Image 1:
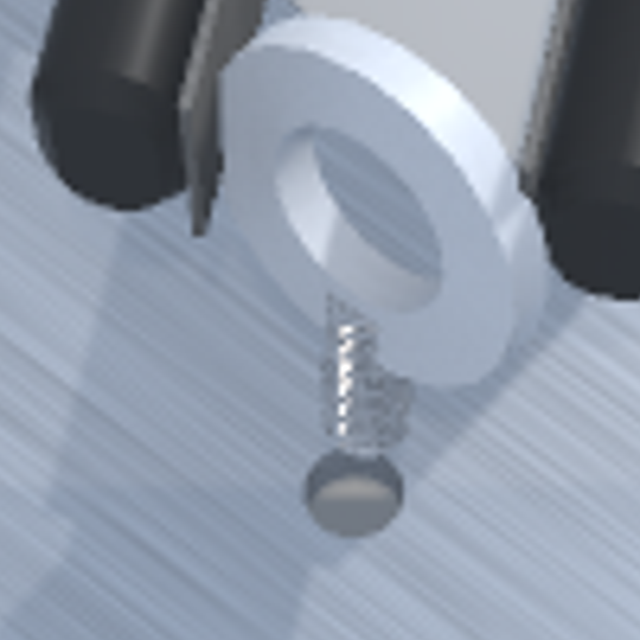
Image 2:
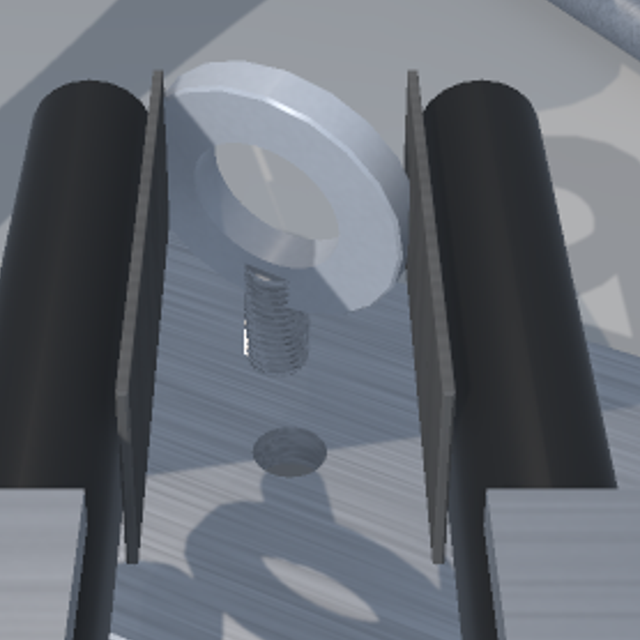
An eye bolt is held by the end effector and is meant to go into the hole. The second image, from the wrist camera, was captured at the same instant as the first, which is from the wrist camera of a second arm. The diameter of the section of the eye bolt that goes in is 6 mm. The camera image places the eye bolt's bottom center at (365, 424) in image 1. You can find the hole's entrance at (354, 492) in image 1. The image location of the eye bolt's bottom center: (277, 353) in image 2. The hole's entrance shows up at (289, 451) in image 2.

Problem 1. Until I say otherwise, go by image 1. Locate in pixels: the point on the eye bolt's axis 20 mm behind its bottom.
(376, 219)

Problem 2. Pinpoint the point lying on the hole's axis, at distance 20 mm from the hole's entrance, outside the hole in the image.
(347, 356)

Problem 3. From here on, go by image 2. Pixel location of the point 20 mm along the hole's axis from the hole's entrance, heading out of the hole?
(290, 282)

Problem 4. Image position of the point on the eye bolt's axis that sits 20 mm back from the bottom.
(276, 204)

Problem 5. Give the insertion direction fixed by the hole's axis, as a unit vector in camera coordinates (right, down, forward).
[0.00, 0.84, 0.54]

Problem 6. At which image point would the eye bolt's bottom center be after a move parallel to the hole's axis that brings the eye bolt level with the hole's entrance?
(277, 448)

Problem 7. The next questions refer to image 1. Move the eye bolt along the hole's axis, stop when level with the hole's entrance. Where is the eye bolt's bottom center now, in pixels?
(368, 500)

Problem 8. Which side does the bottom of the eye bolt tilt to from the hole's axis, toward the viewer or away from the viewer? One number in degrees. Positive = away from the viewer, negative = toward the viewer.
-12

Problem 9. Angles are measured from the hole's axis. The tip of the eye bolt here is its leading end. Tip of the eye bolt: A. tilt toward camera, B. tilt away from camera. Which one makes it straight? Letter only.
B

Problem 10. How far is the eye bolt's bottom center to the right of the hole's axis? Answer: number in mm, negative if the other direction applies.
1

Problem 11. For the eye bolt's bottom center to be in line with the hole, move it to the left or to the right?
left

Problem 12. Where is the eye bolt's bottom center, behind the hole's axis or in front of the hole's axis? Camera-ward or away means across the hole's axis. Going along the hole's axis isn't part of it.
in front

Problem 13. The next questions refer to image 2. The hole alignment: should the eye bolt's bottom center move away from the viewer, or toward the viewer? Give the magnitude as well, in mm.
0 mm

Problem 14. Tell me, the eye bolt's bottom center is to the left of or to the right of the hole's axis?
left
